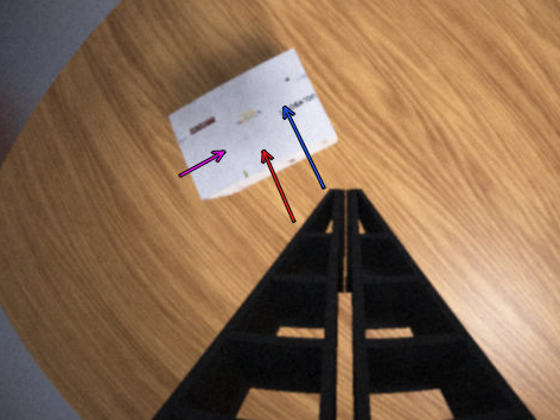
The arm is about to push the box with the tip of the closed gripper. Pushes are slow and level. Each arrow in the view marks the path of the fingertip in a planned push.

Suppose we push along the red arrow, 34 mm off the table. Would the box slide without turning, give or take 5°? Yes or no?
Yes

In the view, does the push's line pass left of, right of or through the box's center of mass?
Through it

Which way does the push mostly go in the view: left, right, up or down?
up

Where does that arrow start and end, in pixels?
From (293, 221) to (263, 151)
